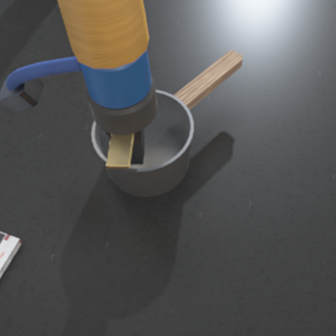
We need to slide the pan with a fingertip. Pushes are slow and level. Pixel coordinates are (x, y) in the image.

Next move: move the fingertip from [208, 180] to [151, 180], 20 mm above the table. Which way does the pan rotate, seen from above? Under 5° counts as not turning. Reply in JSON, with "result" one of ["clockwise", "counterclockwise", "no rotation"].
{"result": "clockwise"}
